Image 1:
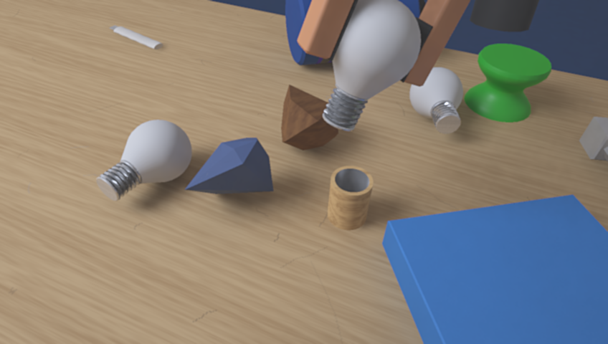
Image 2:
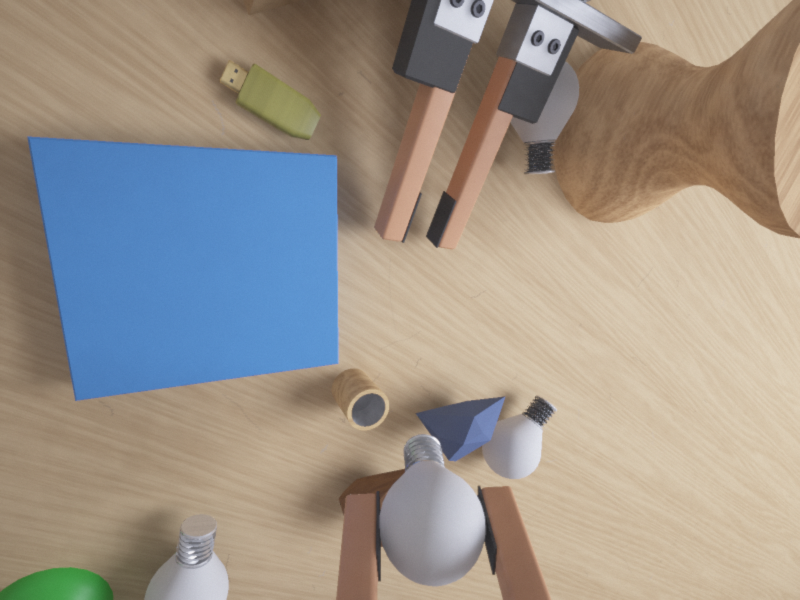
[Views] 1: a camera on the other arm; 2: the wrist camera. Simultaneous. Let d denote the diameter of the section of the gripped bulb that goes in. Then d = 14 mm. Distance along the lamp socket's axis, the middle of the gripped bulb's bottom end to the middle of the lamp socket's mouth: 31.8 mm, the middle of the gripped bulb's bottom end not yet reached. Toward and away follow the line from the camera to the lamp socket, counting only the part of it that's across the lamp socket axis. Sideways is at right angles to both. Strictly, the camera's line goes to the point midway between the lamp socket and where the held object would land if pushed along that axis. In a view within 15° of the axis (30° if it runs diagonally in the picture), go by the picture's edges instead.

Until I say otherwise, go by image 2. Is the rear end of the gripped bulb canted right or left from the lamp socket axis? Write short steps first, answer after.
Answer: Leading end at [422, 448]
30 mm back along its center line: [431, 517]
If it were straight, that would be at [468, 501]
The difference has a component of 39.1 px left
At about 3.39 px/mm, that's 39.1 / 3.39 = 11.5 mm
Its rear end leans asin(11.5 / 30) = 23° that way, so its leading end points right
=> Left
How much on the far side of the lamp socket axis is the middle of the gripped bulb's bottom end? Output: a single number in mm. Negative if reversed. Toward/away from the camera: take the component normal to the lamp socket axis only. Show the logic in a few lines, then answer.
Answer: Image 2: leading end at [422, 448], lamp socket at [368, 410]
Image 1: leading end at [338, 122], lamp socket at [352, 180]
Let g be the gap along the axis, d the offset away from image 2's camera, and s the offset to the right in image 2
s ≈ 6.6 mm
In image 2 it looks 22.9 mm out along the axis: 0.57 g + 0.82 d - 0.03 s = 22.9
In image 1 it looks -8.6 mm across the axis (right is positive): -0.84 d - 0.54 s = -8.6
Solving: g = 31.9 mm, d = 6.0 mm
=> +6.0
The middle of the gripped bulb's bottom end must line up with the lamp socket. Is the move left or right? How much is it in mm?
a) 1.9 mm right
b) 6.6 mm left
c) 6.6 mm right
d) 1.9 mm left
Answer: b
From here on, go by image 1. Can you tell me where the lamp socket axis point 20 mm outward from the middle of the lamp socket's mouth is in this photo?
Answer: [357, 145]
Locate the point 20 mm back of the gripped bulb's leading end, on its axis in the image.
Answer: [360, 75]
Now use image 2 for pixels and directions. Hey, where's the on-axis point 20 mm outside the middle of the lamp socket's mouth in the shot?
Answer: [387, 434]
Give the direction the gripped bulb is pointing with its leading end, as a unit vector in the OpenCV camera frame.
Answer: [-0.03, -0.39, 0.92]
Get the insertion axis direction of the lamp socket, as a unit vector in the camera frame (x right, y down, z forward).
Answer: [-0.41, -0.24, 0.88]
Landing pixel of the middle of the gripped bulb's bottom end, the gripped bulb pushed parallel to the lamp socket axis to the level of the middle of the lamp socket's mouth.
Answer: [388, 408]
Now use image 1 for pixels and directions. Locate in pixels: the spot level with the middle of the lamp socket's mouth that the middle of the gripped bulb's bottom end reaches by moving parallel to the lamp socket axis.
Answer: [332, 180]
